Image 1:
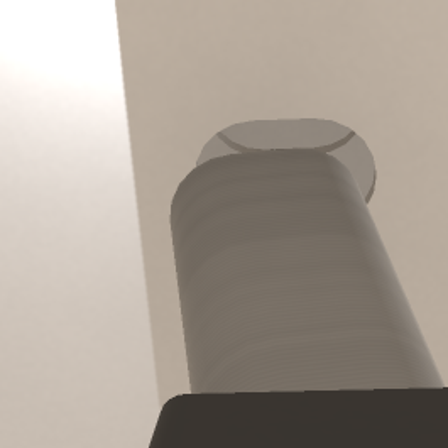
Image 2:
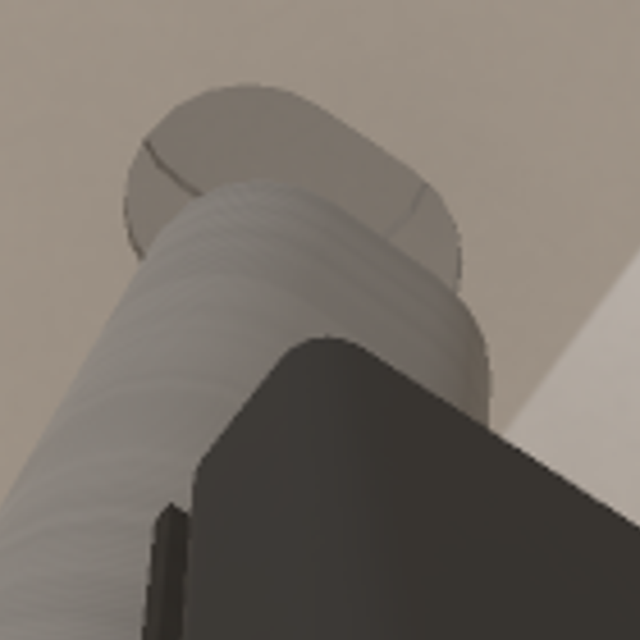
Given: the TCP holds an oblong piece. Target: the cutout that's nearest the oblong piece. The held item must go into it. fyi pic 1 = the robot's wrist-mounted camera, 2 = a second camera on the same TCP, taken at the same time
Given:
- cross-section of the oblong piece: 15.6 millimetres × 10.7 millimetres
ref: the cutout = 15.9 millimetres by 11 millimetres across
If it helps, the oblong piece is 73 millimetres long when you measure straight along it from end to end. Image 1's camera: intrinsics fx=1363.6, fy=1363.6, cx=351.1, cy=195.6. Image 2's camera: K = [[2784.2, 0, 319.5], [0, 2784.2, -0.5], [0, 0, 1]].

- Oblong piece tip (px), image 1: (266, 211)
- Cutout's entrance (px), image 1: (285, 177)
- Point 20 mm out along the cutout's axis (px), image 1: (284, 288)
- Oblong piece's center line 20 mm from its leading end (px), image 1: (300, 335)
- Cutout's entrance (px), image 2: (293, 235)
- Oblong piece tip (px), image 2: (312, 341)
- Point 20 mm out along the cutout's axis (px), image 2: (308, 397)
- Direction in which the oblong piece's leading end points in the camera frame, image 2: [0.08, -0.15, 0.99]
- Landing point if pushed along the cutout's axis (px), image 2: (305, 272)
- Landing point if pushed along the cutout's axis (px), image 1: (268, 166)

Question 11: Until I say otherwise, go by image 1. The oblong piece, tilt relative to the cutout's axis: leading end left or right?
Left

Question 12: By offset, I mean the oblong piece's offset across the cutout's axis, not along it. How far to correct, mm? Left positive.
-2 mm

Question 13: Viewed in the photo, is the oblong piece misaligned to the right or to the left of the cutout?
Left

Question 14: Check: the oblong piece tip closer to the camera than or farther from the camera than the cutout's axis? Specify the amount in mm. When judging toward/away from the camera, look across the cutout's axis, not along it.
Closer, 1 mm

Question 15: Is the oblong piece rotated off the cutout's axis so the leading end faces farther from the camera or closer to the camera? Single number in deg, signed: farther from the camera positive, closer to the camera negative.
1
